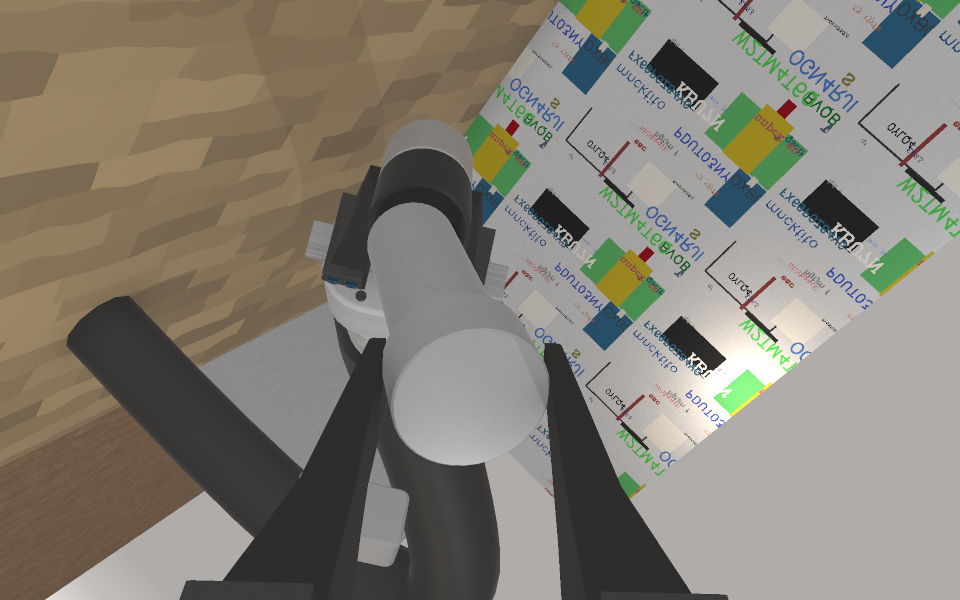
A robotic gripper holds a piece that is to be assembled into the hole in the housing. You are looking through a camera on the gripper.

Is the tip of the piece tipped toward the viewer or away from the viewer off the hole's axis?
Away
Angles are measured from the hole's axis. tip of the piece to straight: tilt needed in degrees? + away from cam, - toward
-7°
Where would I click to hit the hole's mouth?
(419, 230)
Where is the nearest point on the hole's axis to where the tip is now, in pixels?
(417, 241)
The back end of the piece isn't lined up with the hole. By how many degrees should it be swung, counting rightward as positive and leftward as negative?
-12°
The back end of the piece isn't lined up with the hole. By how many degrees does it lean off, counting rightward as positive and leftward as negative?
+12°
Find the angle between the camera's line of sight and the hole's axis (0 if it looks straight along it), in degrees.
28°
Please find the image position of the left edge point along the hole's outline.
(372, 222)
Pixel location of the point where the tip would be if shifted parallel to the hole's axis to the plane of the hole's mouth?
(412, 229)
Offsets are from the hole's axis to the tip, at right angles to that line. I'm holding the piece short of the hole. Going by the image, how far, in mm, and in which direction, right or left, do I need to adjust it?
2.0 mm, right
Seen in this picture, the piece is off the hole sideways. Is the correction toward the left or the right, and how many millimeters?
Toward the right, 2.0 mm
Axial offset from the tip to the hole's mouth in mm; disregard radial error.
7.6 mm
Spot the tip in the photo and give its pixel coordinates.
(410, 241)
